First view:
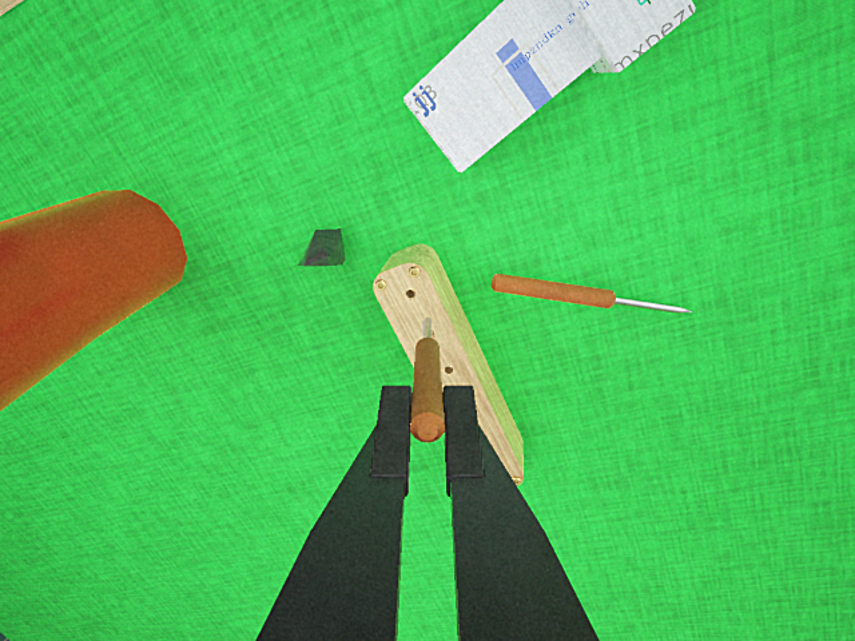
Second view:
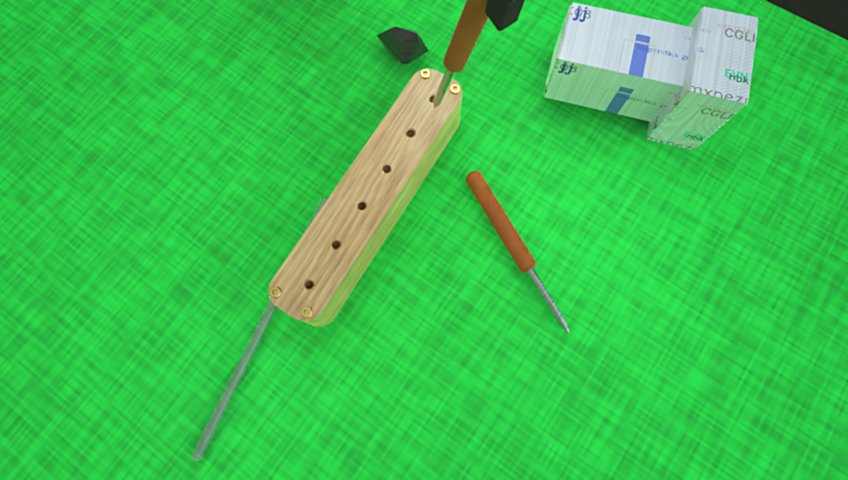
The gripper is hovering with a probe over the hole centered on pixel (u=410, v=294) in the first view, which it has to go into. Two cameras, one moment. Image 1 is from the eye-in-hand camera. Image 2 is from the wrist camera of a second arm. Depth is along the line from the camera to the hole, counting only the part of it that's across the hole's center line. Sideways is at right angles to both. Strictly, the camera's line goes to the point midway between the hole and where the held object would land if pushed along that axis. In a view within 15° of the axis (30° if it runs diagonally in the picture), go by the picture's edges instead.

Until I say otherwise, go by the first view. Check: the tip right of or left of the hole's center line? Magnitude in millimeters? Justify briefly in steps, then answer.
Tip at [427, 317], hole at [410, 294]
Gap along the axis ≈ 11.0 mm
Pushed straight in, it lands at [430, 307]
Its miss has a component of 24.1 px right
Scale that way ≈ 2.02 px/mm
Offset = 24.1 / 2.02 = 11.9 mm
Final answer: right, 11.9 mm
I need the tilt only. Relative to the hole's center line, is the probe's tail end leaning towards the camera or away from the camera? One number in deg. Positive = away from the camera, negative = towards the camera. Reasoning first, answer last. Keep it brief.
Tip at [427, 317]
50 mm back along its center line: [427, 358]
If it were straight, that would be at [407, 375]
The difference has a component of 21.7 px towards the camera
At about 2.19 px/mm, that's 21.7 / 2.19 = 9.9 mm
Its tail end leans asin(9.9 / 50) = 11° that way, so its tip points away from the camera
Final answer: -11
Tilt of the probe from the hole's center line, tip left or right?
left
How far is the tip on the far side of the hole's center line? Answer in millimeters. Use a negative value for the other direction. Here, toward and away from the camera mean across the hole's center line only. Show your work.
The first view: tip at [427, 317], hole at [410, 294]
The second view: tip at [434, 107], hole at [433, 98]
Let g be the gap along the axis, d the offset away from the first view's camera, and s the offset to the right in the first view
s ≈ 11.9 mm
In the first view it looks 6.4 mm out along the axis: 0.44 g + 0.89 d - 0.05 s = 6.4
In the second view it looks -4.6 mm out along the axis: 0.52 g - 0.19 d - 0.83 s = -4.6
Solving: g = 11.0 mm, d = 2.4 mm
Final answer: +2.4
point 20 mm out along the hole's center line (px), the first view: [402, 312]
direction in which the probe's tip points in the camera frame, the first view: [0.00, -0.31, 0.95]
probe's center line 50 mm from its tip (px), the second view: [460, 49]
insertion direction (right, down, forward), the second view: [0.03, 0.27, 0.96]
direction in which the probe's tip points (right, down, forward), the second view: [-0.18, 0.22, 0.96]
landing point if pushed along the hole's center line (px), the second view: [434, 118]
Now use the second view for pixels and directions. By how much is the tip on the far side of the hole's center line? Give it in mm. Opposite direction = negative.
-12.1
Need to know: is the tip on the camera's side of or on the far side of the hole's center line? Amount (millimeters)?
camera's side, 12.1 mm
